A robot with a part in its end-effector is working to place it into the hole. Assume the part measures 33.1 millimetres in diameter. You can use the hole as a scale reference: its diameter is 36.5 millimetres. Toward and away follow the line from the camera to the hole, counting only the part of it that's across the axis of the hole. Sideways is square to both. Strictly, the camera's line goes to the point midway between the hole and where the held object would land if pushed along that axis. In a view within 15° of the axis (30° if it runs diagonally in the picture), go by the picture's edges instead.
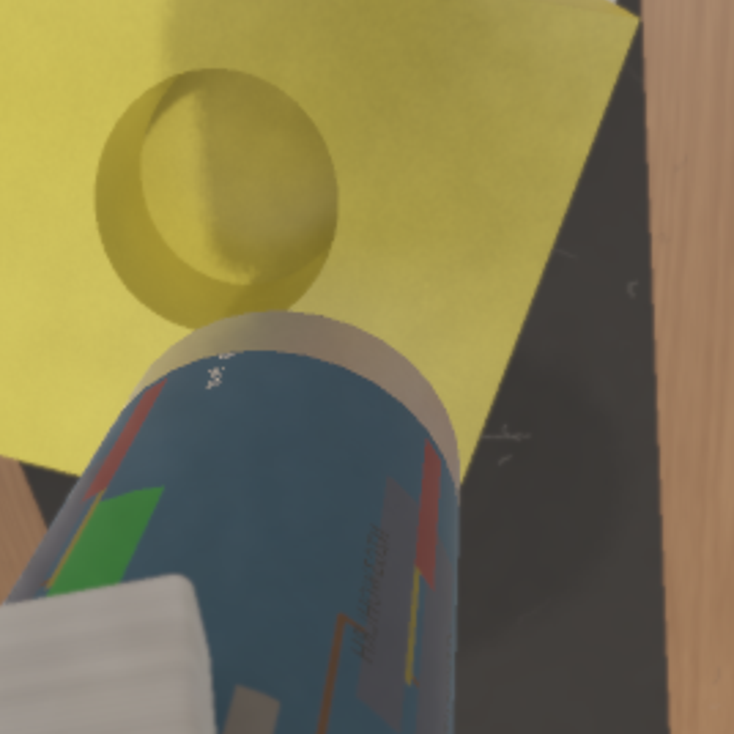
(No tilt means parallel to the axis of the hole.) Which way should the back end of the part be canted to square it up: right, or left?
It should be canted left.
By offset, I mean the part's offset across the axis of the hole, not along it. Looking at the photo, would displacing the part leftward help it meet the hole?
Yes
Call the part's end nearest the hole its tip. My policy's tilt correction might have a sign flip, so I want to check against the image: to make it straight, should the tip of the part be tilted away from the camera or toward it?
The tip should be tilted away from the camera.
